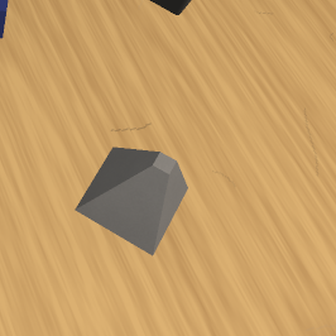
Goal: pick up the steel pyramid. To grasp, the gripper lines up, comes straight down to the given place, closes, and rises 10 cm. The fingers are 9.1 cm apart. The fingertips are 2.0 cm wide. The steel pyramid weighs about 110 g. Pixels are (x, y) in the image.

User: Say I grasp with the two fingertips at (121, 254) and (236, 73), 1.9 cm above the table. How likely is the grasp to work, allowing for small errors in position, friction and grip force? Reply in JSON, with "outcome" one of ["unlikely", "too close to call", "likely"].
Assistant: {"outcome": "likely"}
